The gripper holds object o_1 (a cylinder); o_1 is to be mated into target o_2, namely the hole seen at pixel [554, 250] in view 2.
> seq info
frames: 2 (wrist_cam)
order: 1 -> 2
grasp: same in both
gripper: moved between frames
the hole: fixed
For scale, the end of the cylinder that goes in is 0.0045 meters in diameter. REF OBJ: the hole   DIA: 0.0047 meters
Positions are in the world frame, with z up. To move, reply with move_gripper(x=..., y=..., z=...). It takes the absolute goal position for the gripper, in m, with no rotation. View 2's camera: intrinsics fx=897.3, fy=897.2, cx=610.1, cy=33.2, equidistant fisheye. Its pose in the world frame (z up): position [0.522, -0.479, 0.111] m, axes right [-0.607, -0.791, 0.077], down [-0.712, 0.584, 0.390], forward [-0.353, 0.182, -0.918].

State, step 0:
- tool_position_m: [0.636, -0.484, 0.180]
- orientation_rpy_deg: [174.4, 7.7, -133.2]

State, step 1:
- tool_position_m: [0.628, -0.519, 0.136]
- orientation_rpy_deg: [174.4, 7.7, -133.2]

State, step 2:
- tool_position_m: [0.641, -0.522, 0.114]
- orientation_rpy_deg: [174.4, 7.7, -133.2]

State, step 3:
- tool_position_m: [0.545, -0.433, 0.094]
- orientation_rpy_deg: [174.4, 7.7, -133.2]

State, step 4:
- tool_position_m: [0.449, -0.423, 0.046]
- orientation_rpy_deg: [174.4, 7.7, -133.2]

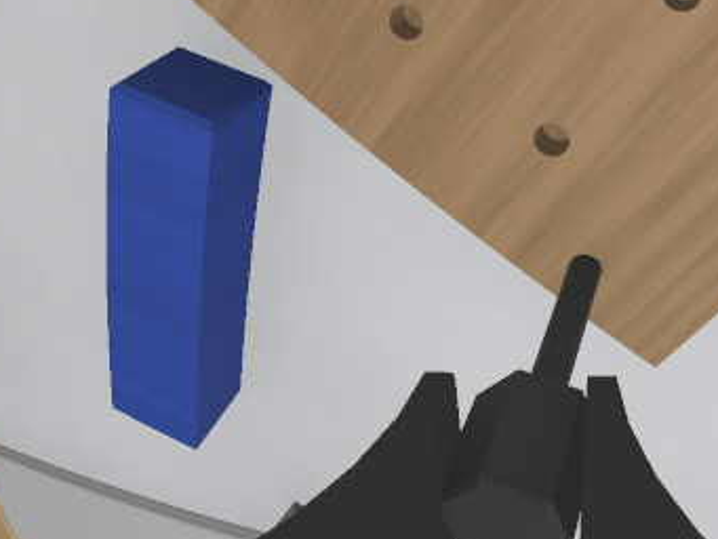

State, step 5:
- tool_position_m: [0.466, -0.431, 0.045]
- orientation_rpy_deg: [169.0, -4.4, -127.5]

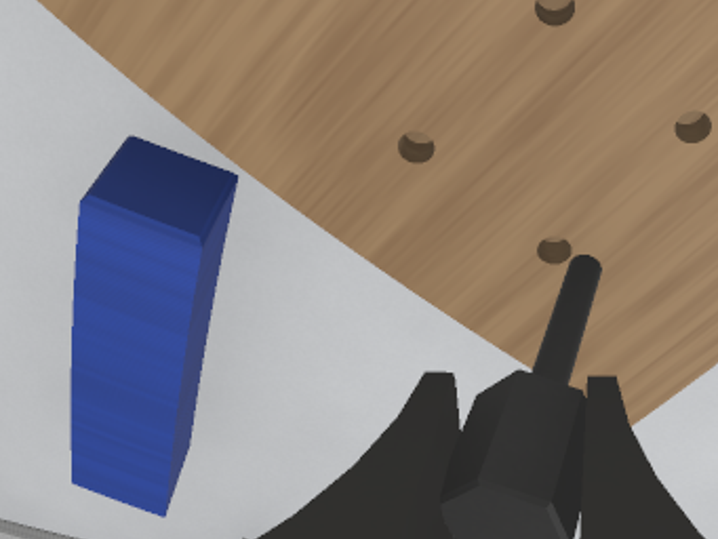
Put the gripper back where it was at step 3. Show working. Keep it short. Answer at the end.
Now at [0.466, -0.431, 0.045]
Move by [0.079, -0.002, 0.049]
x: 0.466 + 0.079 = 0.545
y: -0.431 - 0.002 = -0.433
z: 0.045 + 0.049 = 0.094
So: move_gripper(x=0.545, y=-0.433, z=0.094)

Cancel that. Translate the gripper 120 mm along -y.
move_gripper(x=0.466, y=-0.551, z=0.045)
